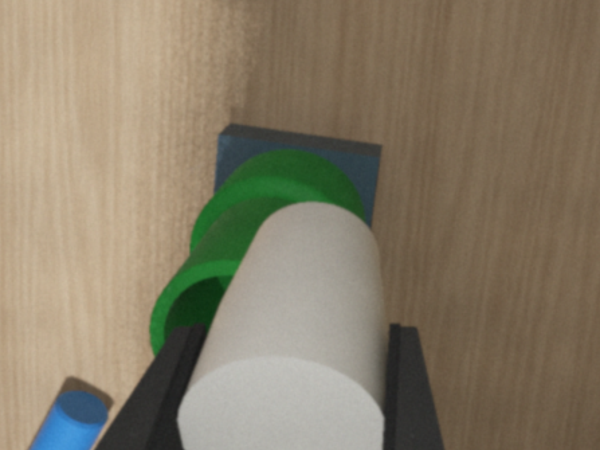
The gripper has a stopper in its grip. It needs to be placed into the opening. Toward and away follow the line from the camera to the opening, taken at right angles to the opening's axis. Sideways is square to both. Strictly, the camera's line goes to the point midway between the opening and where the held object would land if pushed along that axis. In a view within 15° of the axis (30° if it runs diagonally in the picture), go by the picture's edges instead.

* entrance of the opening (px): (231, 338)
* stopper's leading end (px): (316, 254)
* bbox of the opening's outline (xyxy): [163, 275, 299, 399]
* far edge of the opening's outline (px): (207, 393)
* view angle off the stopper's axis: 37°
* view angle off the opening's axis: 30°
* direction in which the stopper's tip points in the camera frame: [0.00, -0.51, 0.86]
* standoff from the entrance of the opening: 15.8 mm
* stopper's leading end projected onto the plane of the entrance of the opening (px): (326, 227)
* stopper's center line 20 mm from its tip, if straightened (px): (300, 296)
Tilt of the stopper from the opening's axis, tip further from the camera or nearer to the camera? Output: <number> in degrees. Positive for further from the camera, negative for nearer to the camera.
-14
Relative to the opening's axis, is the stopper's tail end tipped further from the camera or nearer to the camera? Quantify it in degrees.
14° further
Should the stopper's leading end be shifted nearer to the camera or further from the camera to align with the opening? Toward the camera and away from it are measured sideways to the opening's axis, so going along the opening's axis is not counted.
further
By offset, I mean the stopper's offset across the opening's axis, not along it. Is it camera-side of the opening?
Yes.
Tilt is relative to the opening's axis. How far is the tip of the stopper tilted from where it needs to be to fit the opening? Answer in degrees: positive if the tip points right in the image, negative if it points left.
-7°
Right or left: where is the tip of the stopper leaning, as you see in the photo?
left
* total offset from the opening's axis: 33.9 mm
